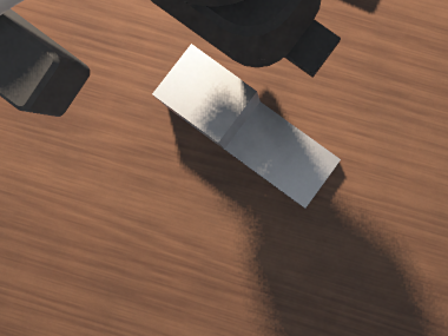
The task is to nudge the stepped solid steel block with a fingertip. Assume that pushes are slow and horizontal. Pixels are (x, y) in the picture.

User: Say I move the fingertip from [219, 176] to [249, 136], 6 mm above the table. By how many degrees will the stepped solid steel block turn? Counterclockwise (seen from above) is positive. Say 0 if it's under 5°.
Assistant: 21
